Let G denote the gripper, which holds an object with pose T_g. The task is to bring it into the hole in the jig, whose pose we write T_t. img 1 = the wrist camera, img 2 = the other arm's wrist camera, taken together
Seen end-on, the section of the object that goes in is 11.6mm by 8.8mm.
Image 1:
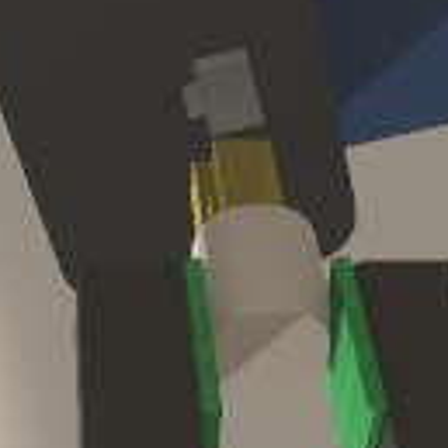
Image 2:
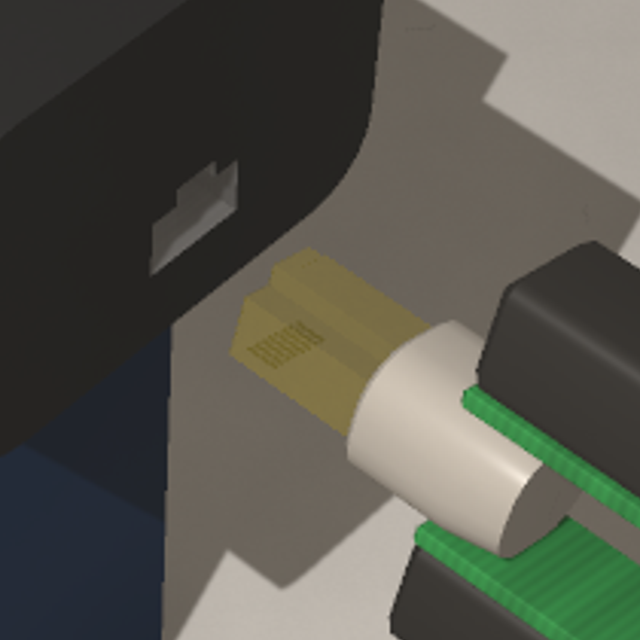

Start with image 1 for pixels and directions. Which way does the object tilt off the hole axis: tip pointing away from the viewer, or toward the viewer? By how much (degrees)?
0 deg
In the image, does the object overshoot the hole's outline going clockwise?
Yes.
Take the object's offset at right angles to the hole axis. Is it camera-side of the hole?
No.
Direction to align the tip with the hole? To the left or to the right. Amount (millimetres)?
Right, 1 mm
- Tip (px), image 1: (237, 177)
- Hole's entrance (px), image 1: (227, 92)
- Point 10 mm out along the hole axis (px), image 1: (236, 138)
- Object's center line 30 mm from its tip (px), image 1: (267, 347)
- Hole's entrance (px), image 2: (194, 217)
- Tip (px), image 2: (276, 303)
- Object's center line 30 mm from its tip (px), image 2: (532, 480)
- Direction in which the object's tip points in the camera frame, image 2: [-0.73, -0.57, 0.38]
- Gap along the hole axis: 13 mm
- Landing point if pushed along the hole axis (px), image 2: (170, 230)
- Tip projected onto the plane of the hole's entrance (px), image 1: (227, 115)
